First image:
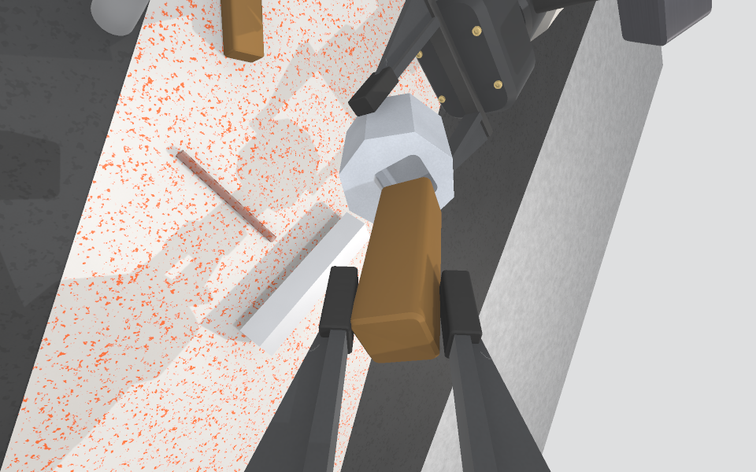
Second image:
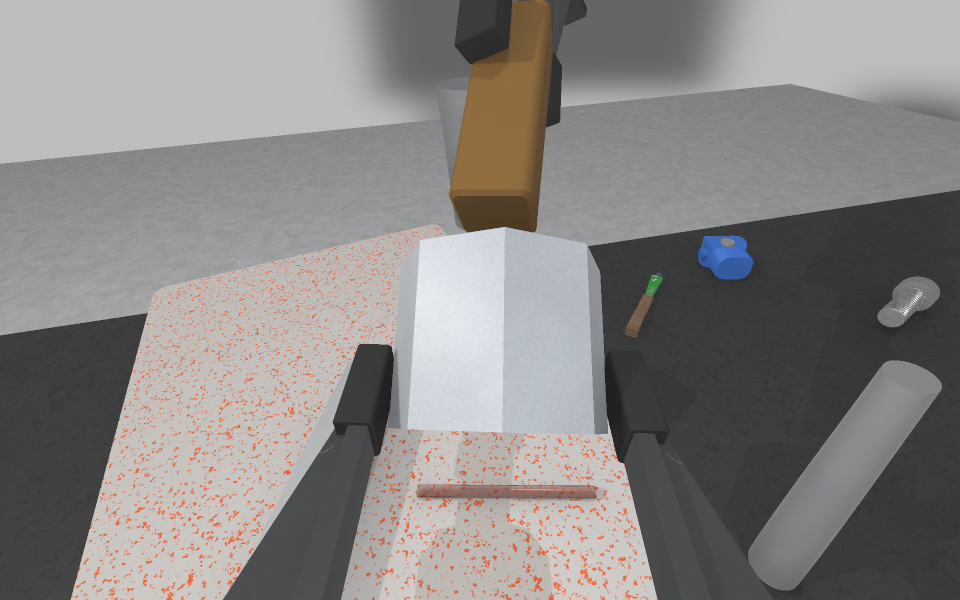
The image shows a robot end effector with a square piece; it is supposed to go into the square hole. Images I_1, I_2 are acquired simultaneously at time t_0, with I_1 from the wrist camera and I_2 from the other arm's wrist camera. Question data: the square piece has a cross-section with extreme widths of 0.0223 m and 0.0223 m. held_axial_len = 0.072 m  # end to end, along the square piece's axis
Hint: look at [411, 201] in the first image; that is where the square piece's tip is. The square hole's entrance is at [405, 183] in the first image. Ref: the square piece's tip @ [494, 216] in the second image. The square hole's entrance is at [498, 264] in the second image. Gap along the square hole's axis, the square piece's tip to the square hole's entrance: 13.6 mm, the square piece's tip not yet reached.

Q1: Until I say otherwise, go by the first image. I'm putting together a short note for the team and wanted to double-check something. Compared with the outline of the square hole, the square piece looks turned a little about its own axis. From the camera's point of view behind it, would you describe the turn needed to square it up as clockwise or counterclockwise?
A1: Counterclockwise
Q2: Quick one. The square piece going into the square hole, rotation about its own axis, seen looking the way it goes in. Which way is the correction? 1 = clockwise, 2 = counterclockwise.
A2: 2
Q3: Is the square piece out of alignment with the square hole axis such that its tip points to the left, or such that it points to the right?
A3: right
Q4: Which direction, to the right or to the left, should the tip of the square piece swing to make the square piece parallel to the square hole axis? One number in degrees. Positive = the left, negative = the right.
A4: 7
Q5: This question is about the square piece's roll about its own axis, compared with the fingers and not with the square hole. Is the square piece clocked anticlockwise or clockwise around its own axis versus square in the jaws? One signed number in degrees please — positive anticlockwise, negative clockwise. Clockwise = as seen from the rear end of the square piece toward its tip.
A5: 22
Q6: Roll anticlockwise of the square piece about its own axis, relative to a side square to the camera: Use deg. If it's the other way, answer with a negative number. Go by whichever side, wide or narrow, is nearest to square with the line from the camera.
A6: 24
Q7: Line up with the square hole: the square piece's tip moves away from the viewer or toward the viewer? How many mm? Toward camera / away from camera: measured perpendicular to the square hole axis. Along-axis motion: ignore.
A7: 0.6 mm toward
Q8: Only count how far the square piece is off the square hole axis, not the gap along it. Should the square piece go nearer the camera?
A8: Yes
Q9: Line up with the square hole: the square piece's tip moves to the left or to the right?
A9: left
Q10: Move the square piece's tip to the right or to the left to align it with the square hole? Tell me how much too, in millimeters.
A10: 2.1 mm left
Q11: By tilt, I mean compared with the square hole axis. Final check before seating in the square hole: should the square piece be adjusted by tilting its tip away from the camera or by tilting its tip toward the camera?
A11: It should be adjusted by tilting its tip 3° toward the camera.
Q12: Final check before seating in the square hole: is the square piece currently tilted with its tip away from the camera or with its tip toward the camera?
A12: It is tilted with its tip 3° away from the camera.
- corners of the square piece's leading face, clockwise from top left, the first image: [383, 188], [427, 177], [439, 214], [398, 223]
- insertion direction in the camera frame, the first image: [0.02, -0.68, 0.74]
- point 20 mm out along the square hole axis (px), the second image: [499, 199]
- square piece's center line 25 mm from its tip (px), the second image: [503, 144]
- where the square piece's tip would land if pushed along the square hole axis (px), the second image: [493, 262]
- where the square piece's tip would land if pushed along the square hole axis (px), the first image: [410, 184]
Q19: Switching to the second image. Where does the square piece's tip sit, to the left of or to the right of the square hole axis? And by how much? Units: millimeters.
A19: 1.4 mm left
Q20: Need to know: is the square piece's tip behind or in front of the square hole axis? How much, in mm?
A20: 1.7 mm in front
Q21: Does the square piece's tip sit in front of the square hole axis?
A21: yes
